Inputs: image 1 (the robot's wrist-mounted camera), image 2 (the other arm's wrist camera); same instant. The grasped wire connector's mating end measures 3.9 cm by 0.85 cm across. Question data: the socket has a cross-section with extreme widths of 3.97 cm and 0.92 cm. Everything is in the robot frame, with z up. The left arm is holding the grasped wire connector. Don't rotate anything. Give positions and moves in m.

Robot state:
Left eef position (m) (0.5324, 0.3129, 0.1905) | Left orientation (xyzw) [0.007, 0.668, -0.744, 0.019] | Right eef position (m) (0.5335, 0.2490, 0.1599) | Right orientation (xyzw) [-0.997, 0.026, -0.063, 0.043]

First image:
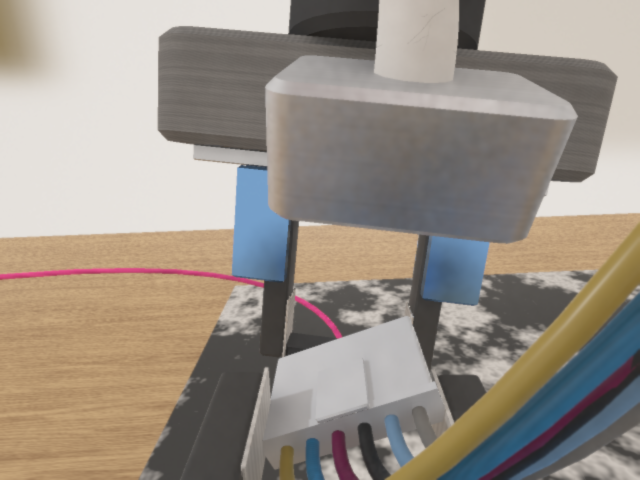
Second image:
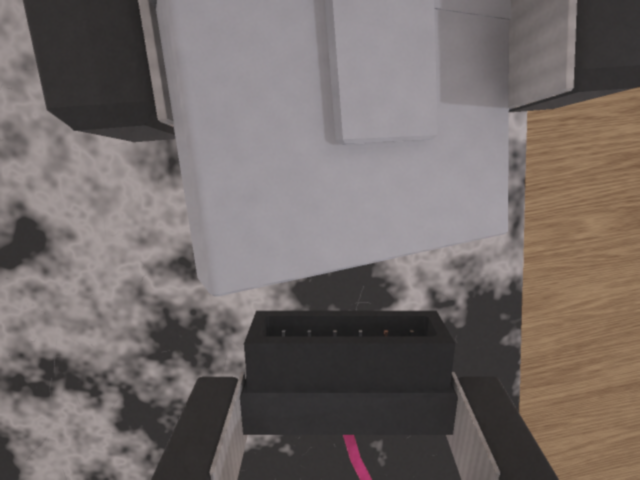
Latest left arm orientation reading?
[0.007, 0.668, -0.744, 0.019]
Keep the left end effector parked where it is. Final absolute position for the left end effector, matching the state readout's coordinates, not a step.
(0.5324, 0.3129, 0.1905)
